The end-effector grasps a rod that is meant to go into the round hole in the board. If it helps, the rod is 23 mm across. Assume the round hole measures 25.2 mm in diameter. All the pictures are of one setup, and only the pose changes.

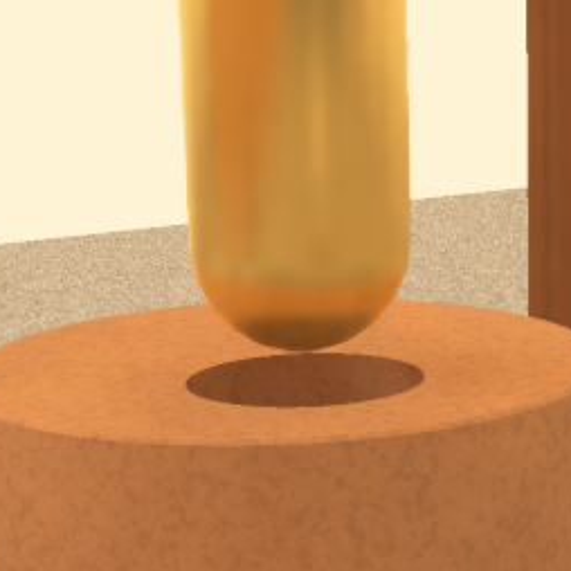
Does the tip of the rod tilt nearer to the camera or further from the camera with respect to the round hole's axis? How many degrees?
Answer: 0 degrees
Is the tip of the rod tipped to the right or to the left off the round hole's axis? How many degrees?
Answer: 0 degrees
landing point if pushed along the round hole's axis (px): (304, 379)
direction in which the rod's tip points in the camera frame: [0.04, 0.96, 0.29]

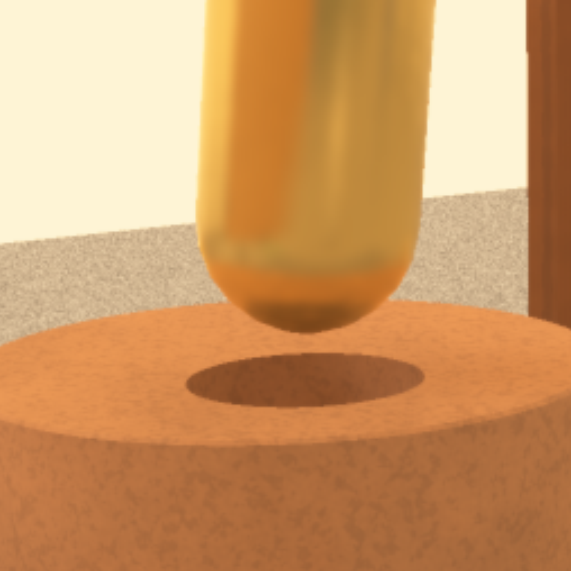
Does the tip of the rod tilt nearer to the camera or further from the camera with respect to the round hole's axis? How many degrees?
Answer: nearer, 1 degree
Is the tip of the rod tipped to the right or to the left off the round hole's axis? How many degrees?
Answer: left, 5 degrees
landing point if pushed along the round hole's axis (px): (303, 384)
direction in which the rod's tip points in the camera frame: [-0.05, 0.96, 0.27]

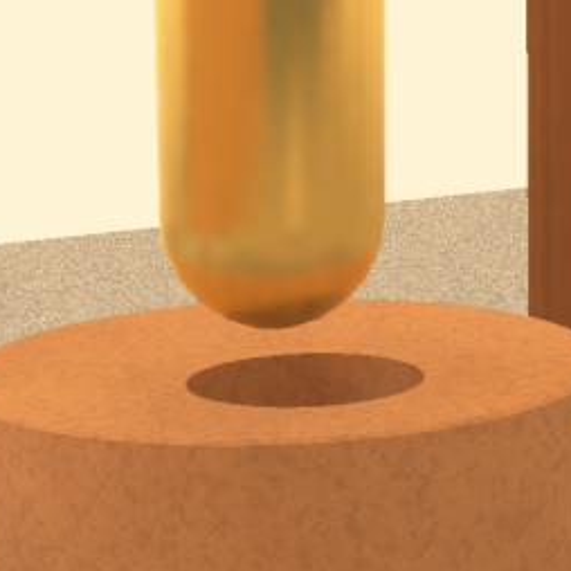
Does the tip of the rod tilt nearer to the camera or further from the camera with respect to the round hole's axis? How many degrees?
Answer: nearer, 2 degrees
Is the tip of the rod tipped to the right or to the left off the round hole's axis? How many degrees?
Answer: left, 1 degree
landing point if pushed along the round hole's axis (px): (275, 390)
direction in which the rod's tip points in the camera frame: [0.01, 0.97, 0.26]

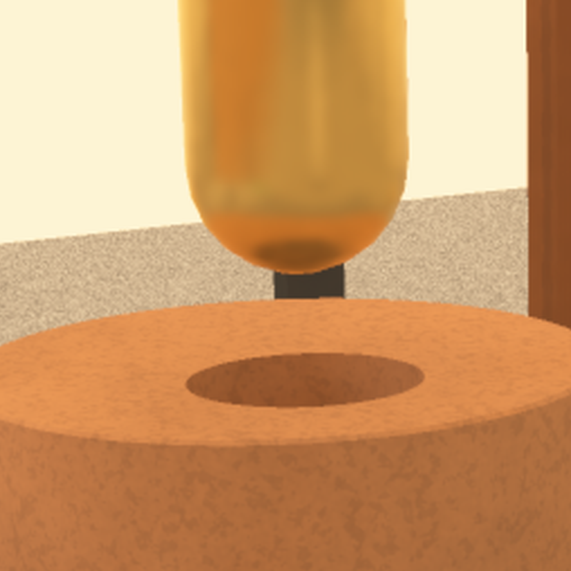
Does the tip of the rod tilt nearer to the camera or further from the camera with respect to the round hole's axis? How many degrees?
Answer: 0 degrees
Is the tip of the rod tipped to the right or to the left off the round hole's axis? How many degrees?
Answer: 0 degrees
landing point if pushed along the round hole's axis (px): (303, 378)
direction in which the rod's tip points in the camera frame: [0.04, 0.96, 0.29]

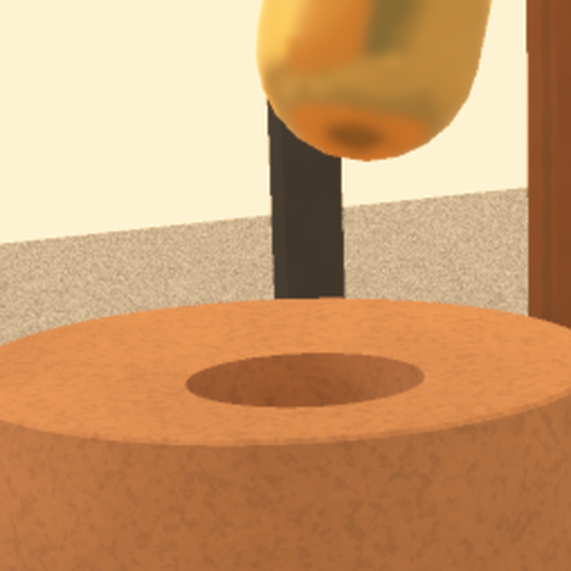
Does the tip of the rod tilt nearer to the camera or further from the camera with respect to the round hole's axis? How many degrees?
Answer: nearer, 6 degrees
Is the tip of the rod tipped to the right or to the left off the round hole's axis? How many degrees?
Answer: left, 13 degrees
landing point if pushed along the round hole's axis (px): (352, 374)
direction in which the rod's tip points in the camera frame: [-0.18, 0.96, 0.20]

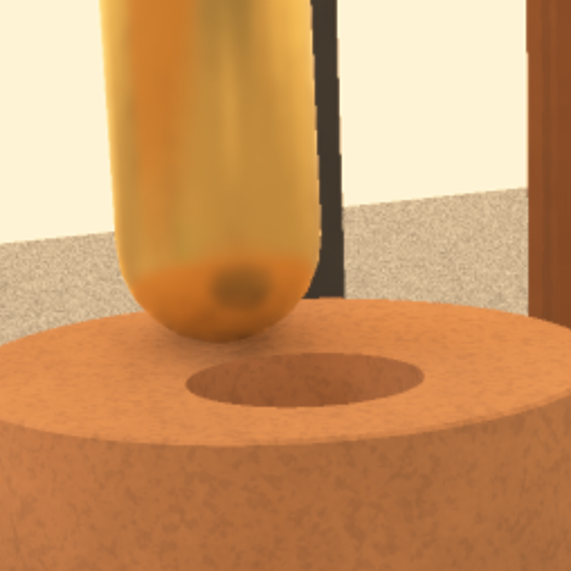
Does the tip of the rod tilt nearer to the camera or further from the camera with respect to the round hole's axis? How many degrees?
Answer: 0 degrees
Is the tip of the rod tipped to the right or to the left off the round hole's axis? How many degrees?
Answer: right, 1 degree
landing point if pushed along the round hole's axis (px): (223, 340)
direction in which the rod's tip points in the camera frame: [0.05, 0.95, 0.29]

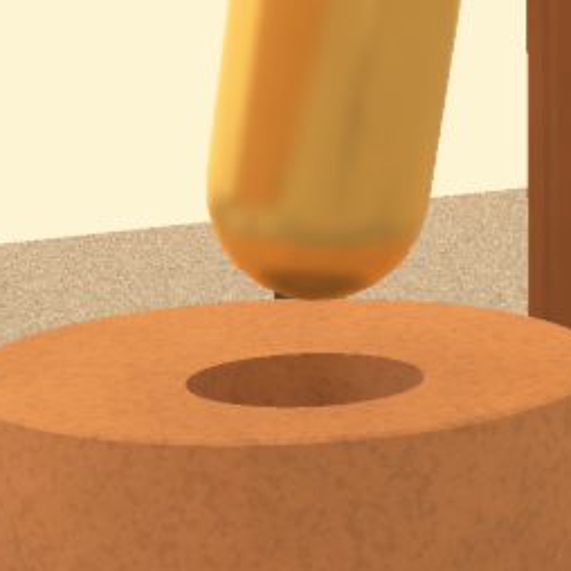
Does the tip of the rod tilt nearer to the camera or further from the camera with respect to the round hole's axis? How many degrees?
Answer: further, 3 degrees
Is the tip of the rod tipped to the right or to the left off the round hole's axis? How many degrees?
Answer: left, 10 degrees
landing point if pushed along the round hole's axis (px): (305, 383)
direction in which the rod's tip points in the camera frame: [-0.13, 0.93, 0.34]

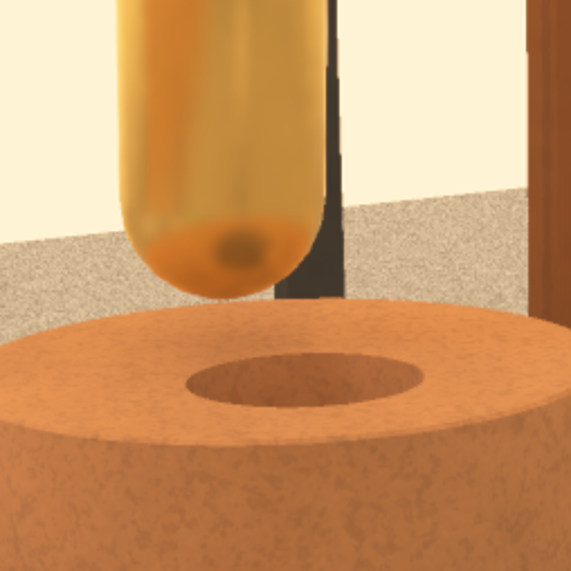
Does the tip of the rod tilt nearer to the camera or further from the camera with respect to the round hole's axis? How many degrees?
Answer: further, 1 degree
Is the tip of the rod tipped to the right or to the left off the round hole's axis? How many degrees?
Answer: left, 2 degrees
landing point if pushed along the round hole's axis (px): (224, 339)
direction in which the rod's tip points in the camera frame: [0.00, 0.95, 0.31]
